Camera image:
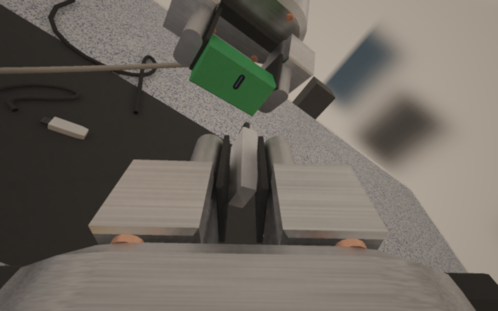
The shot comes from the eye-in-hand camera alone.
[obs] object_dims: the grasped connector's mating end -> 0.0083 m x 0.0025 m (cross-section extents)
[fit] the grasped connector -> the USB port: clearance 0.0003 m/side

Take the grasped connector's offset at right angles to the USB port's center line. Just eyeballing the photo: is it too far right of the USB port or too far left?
It's too far right.
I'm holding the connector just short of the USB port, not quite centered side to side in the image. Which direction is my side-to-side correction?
Leftward.
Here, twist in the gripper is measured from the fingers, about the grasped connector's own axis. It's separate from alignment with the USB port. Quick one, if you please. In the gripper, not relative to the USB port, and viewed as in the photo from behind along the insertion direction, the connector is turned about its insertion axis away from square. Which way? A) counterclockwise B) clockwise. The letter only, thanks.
B
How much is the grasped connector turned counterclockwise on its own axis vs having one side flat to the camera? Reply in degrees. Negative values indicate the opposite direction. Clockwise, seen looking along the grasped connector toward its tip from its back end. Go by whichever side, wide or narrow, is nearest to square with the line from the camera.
-23
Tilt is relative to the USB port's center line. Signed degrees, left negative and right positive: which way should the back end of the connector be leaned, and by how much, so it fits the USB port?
+3°
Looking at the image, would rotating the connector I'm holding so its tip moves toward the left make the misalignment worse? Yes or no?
No
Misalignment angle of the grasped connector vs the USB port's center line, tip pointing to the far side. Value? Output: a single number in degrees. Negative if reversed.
-3
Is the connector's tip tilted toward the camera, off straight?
Yes.
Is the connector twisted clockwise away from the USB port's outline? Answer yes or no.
No
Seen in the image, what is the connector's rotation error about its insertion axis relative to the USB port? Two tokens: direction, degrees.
anticlockwise 10
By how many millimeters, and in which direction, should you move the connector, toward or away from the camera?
9 mm toward the camera
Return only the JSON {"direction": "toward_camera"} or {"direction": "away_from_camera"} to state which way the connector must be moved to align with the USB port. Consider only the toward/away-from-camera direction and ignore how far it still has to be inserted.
{"direction": "toward_camera"}
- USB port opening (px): (238,82)
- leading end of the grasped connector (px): (243,128)
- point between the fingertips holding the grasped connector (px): (243,162)
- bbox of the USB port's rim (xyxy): [232, 74, 245, 89]
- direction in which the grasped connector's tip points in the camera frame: [0.00, -0.70, 0.71]
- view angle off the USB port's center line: 24°
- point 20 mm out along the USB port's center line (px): (239,101)
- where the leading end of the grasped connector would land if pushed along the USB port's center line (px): (241,97)
